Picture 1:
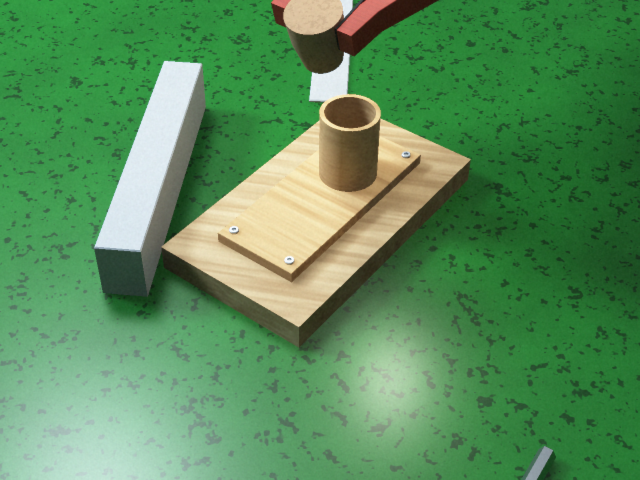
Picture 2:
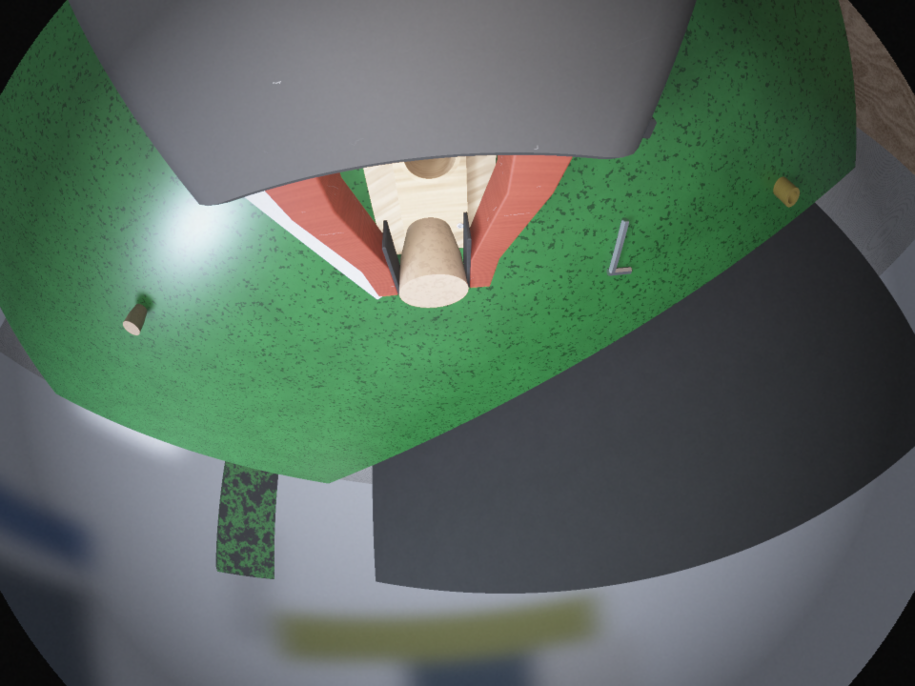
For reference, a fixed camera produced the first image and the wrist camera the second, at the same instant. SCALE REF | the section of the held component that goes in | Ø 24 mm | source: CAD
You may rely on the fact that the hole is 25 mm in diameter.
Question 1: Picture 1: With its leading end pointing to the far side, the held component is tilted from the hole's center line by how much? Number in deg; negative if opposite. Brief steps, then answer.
If it were straight, the held component would be seen about 56° from end-on
It's seen about 43° from end-on
Its back end leans 56 - 43 = 13° to the near side, so its leading end points to the far side
=> +13
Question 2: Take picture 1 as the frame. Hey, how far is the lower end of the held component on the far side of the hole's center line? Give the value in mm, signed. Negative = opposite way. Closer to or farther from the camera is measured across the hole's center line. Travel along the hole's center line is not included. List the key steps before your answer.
Picture 1: leading end at (323, 58), hole at (350, 112)
Picture 2: leading end at (428, 231), hole at (429, 156)
Let g be the gap along the axis, d the offset away from picture 1's camera, and s the offset to the right in picture 1
s ≈ -13.0 mm
In picture 1 it looks 23.4 mm out along the axis: 0.8 g + 0.6 d + 0.01 s = 23.4
In picture 2 it looks 31.2 mm out along the axis: 0.36 g - 0.74 d - 0.56 s = 31.2
Solving: g = 39.3 mm, d = -13.2 mm
=> -13.2
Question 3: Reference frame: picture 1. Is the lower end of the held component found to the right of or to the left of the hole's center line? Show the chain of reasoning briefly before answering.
Leading end at (323, 58), hole at (350, 112)
Gap along the axis ≈ 39.2 mm
Pushed straight in, it lands at (322, 128)
Its miss has a component of 27.3 px left
Scale that way ≈ 2.11 px/mm
Offset = 27.3 / 2.11 = 12.9 mm
=> left
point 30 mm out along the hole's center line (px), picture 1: (352, 59)
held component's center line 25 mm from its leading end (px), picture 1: (314, 18)
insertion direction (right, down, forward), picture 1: [-0.01, 0.72, 0.69]
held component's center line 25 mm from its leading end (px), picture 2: (433, 283)
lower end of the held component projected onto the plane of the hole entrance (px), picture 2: (426, 189)
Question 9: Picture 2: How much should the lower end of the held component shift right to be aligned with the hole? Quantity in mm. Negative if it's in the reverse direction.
+2.1
